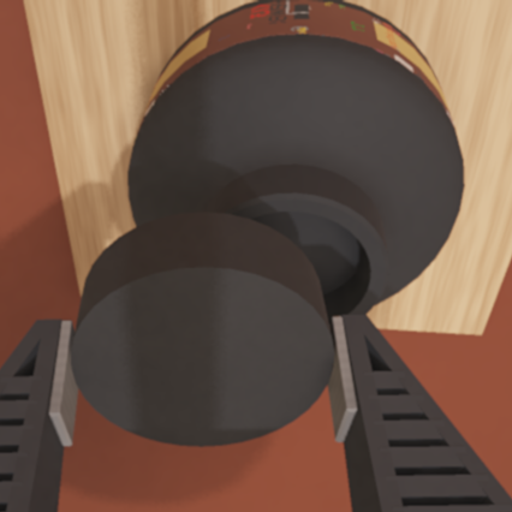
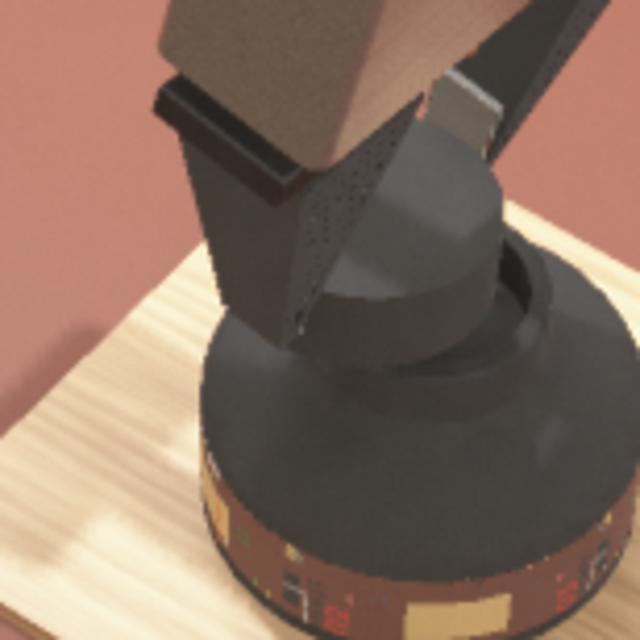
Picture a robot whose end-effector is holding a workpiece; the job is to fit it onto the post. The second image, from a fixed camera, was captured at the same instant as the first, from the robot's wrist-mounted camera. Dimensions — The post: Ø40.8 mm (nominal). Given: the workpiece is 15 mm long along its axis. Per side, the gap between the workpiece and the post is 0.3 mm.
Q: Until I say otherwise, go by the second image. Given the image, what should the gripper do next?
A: Tilt the workpiece's rear end 3 degrees to the left and 6 degrees toward the viewer, pivoting on its leading end. Shift the workpiece 12.5 mm to the right and 11.5 mm away from the viewer. Then slide it straight on.
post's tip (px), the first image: x=289, y=276
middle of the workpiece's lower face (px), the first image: x=202, y=310
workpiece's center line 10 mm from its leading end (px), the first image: x=202, y=348
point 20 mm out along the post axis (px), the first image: x=287, y=347
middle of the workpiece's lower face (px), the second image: x=357, y=271
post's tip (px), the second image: x=432, y=286
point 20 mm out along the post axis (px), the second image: x=437, y=204
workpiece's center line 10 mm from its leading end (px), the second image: x=362, y=224
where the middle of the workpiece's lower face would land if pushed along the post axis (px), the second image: x=354, y=335
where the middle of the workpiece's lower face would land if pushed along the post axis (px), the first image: x=210, y=257

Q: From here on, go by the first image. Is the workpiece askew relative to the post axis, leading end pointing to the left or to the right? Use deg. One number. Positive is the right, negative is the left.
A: -7

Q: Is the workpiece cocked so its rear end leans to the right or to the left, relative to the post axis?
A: right

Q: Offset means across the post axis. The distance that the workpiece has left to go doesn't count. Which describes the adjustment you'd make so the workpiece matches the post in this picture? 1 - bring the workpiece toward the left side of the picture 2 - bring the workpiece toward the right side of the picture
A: 2

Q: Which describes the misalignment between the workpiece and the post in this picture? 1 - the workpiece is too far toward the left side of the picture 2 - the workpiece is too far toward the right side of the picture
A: 1
